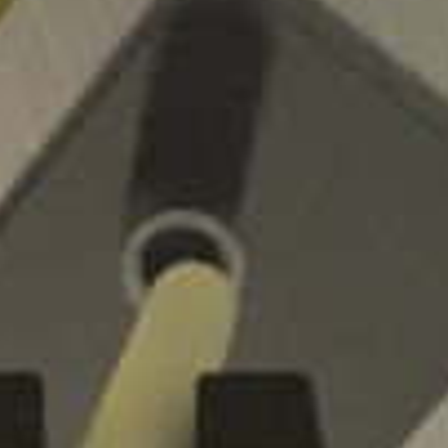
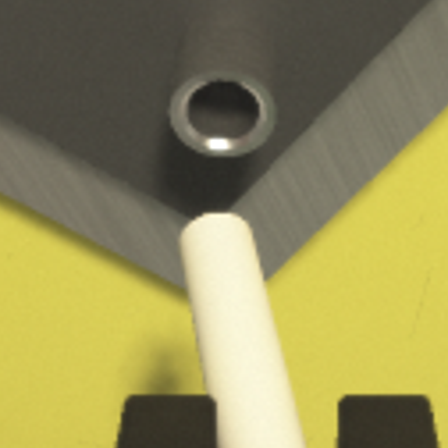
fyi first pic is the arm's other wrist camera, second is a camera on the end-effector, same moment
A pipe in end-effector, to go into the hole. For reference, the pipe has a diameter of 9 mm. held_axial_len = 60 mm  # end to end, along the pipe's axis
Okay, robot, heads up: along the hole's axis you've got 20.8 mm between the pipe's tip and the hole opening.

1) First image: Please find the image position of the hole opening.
(182, 269)
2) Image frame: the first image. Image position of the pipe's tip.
(193, 304)
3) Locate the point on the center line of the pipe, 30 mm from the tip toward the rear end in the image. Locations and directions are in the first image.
(144, 441)
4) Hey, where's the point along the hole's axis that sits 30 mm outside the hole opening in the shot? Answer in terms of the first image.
(195, 378)
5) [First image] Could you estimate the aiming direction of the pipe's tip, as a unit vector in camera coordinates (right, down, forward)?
[0.18, -0.22, 0.96]
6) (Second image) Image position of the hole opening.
(222, 114)
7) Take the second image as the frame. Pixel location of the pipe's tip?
(215, 241)
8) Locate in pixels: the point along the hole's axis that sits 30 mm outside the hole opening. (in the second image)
(213, 269)
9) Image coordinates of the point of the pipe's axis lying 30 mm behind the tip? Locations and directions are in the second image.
(257, 432)
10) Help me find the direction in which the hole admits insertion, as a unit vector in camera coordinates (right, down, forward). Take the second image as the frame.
[0.00, -0.61, 0.79]
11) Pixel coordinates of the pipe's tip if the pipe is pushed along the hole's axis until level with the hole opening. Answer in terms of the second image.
(221, 138)
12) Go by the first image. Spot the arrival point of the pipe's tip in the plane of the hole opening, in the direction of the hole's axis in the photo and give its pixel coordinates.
(184, 236)
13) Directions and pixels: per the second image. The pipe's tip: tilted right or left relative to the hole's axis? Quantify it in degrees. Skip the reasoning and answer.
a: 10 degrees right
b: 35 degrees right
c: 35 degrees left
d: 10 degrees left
d
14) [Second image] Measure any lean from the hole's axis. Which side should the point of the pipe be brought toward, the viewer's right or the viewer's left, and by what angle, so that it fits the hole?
The viewer's right, 10°
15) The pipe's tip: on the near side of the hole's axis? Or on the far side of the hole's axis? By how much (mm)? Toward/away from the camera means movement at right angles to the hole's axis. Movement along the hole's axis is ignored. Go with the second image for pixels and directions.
far side, 4 mm
